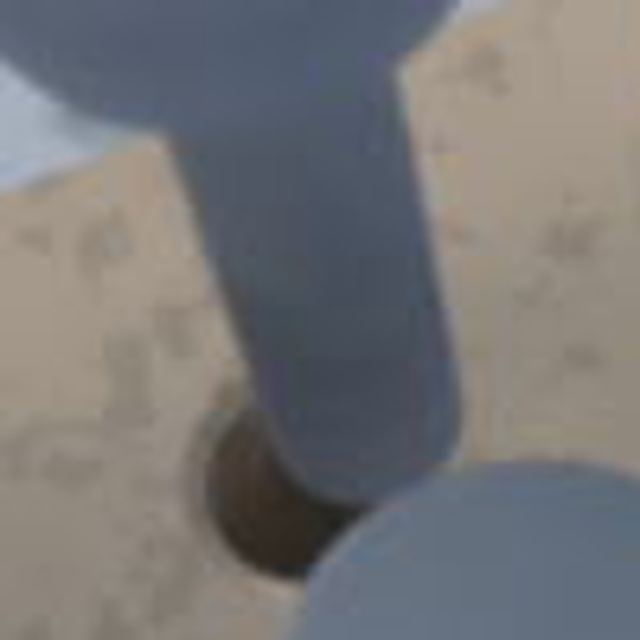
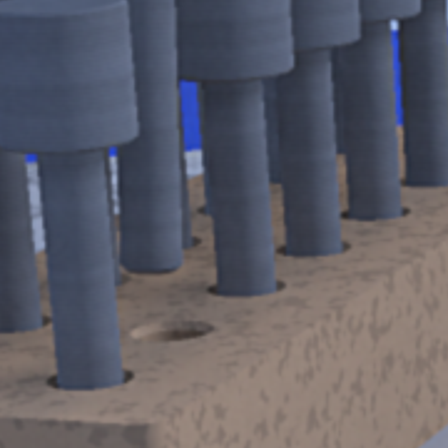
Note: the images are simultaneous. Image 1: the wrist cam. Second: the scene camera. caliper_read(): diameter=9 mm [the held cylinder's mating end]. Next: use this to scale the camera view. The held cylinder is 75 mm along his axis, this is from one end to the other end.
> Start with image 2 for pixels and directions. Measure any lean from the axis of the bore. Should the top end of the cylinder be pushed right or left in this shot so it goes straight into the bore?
Left.
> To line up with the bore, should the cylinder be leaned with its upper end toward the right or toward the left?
Its upper end should be leaned toward the left.
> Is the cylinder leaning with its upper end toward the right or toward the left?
Its upper end is leaning toward the right.
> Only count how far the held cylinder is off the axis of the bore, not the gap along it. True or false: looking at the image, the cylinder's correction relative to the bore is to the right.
True
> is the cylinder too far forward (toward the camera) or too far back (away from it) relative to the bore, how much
too far forward, 1.9 mm
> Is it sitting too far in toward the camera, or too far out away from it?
Too far in toward the camera
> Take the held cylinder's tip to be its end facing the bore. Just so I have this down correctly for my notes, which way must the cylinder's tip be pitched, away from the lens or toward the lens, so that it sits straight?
Away
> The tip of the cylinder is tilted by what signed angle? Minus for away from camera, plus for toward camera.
+2.4°
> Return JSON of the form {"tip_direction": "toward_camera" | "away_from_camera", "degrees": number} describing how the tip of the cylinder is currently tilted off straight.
{"tip_direction": "toward_camera", "degrees": 2.4}
